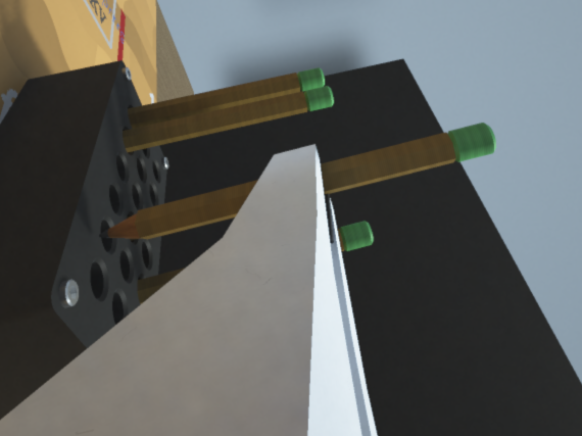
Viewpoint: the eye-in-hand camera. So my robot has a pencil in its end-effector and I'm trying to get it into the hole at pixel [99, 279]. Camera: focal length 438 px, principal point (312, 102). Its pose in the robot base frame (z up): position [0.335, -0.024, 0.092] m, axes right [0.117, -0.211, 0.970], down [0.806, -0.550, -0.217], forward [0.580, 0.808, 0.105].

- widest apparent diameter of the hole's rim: 37 px
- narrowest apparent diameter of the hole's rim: 15 px
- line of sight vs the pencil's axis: 59°
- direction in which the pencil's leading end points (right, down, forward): [-0.97, 0.25, 0.05]
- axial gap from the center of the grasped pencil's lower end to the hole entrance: 2.1 mm
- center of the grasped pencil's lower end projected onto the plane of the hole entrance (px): (92, 237)
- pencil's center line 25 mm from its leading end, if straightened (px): (189, 213)
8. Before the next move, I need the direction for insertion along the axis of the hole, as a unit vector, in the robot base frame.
[0.00, 0.00, -1.00]
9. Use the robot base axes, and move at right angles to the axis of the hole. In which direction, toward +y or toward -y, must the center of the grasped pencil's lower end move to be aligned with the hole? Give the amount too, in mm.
7.4 mm -y
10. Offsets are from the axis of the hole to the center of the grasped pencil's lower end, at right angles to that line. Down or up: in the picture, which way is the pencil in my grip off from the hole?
up
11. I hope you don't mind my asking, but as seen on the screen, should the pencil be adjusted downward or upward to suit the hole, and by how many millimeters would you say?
Downward, 11.4 mm
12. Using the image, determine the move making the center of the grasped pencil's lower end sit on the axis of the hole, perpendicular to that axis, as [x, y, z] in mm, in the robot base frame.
[8.8, -7.4, 0.0]
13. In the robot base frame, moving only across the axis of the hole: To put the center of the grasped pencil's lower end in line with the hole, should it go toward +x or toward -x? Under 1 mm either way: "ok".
+x
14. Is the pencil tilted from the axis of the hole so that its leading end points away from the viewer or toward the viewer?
away
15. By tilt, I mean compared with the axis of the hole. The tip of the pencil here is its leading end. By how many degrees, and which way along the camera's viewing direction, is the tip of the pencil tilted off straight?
9° away from the camera
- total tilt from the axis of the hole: 9°
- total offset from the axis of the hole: 11.5 mm
